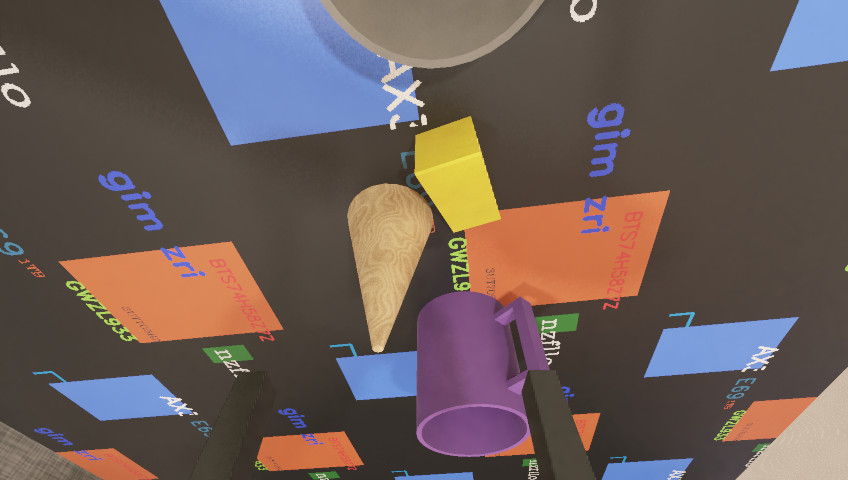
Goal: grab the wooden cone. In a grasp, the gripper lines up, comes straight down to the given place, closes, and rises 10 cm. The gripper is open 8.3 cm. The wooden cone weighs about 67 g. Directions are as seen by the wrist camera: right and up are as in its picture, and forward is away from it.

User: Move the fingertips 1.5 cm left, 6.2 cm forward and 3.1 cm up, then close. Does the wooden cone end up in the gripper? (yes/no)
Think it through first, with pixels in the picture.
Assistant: Open fingertips: [291, 272] and [461, 272]
Their height above the table: 8.4 cm
Way in: clear.
Between the pads: nothing. They close 1.5 cm to the side of it.
Answer: no

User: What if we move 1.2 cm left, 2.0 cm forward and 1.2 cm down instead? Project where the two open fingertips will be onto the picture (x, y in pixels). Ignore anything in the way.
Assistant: [261, 396] and [480, 394]

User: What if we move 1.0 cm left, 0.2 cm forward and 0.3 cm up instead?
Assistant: [244, 371] and [493, 369]

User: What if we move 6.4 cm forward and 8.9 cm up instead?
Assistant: [323, 153] and [490, 153]

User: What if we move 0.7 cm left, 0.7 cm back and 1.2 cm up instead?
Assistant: [241, 354] and [509, 353]
